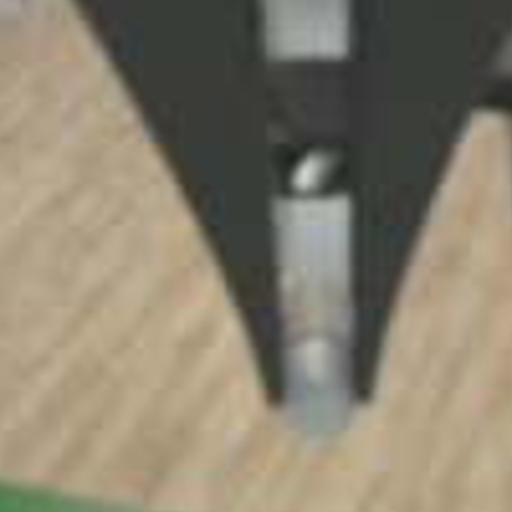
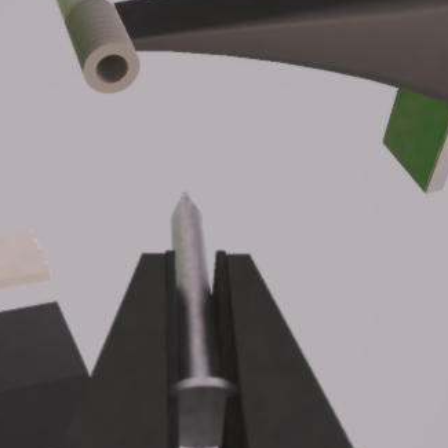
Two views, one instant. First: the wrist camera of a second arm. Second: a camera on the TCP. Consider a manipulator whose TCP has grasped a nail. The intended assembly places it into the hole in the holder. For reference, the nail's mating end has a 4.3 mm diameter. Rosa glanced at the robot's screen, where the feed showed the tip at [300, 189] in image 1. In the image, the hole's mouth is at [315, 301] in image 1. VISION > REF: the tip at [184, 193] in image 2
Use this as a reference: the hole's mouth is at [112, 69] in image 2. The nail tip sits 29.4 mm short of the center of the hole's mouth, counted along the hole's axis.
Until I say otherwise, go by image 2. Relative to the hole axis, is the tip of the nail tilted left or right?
right
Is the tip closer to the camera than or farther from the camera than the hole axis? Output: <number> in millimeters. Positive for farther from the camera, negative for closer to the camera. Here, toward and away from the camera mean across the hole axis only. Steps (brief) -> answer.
Image 2: tip at [184, 193], hole at [112, 69]
Image 1: tip at [300, 189], hole at [315, 301]
Let g be the gap along the axis, d the offset away from image 2's camera, and s the offset to the right in image 2
s ≈ 2.6 mm
In image 2 it looks 19.2 mm out along the axis: 0.58 g + 0.82 d - 0.02 s = 19.2
In image 1 it looks -1.9 mm across the axis (right is positive): -0.95 d + 0.31 s = -1.9
Solving: g = 29.2 mm, d = 2.8 mm
=> 2.8
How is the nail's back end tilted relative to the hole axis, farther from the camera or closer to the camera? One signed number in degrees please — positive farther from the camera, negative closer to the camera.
-14
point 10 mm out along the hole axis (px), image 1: [314, 266]
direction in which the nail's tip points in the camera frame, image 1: [-0.16, 0.32, -0.93]
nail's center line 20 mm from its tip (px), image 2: [191, 285]
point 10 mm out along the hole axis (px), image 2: [126, 105]
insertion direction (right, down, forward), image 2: [-0.28, -0.72, 0.64]
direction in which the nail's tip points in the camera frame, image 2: [-0.03, -0.62, 0.79]
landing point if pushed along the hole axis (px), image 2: [132, 75]
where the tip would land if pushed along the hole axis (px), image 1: [302, 282]
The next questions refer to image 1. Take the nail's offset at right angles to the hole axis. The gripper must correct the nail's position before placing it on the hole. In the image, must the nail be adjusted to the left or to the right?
To the right
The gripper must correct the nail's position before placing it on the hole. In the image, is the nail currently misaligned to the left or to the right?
To the left
